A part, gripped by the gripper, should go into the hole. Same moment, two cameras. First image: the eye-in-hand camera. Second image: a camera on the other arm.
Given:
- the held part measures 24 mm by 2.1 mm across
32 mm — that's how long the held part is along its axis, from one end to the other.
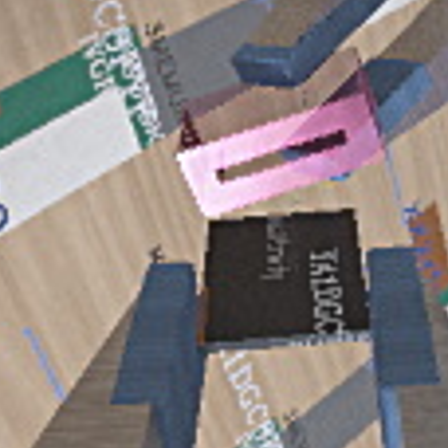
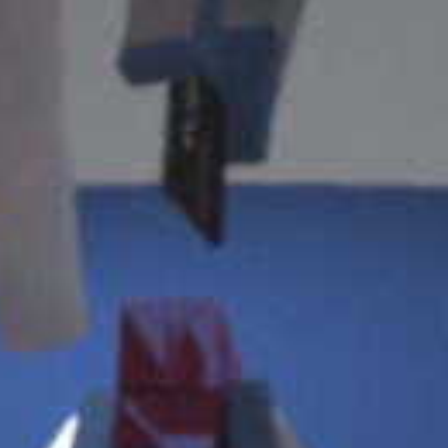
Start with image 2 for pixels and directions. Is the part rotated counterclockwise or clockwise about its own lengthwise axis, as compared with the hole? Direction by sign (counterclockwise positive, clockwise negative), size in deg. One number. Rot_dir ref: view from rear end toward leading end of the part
-14.8
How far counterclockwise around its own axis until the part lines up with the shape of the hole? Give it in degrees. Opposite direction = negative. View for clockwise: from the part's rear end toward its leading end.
14.8
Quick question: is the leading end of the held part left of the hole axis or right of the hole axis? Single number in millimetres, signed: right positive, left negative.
0
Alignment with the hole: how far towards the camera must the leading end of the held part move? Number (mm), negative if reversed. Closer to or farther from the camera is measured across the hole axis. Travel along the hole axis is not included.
0
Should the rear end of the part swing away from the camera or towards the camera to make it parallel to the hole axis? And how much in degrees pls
0.0°
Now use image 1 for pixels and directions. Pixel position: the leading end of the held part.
(282, 218)
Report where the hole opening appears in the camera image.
(281, 157)
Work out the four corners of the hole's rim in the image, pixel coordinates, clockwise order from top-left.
(216, 171), (342, 130), (346, 142), (221, 183)
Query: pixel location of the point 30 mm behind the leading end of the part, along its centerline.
(284, 333)
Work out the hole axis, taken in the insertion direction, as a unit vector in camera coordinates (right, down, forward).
[-0.11, -0.52, 0.85]
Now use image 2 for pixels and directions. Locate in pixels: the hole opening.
(187, 335)
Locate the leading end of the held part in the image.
(193, 222)
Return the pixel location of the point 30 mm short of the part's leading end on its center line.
(201, 85)
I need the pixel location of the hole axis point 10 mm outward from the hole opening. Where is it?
(190, 281)
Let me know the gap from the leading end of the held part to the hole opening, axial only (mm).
21 mm
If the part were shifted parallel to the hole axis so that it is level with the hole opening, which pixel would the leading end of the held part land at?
(187, 335)
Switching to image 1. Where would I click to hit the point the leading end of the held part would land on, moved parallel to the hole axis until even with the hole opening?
(281, 157)
